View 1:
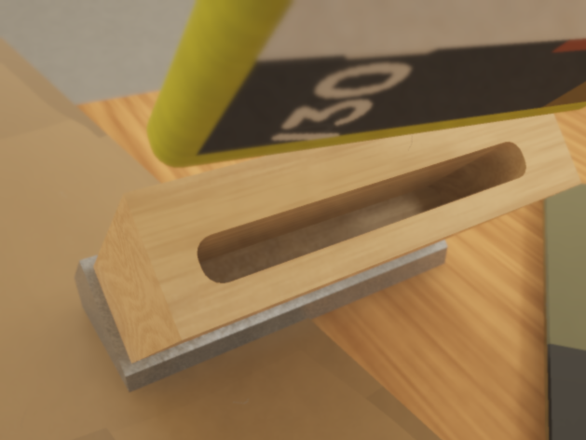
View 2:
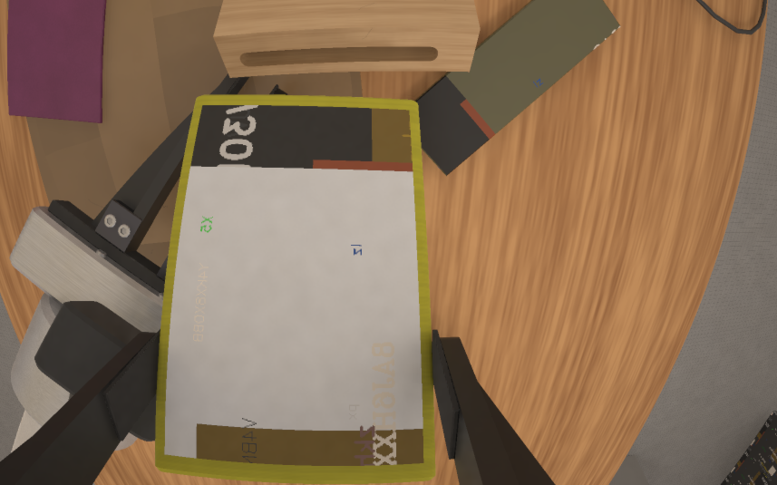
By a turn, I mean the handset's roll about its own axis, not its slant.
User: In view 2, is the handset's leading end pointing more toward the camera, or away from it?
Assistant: Away
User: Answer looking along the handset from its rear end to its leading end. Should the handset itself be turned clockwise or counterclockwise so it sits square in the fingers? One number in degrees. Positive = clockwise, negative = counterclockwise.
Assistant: -5.9
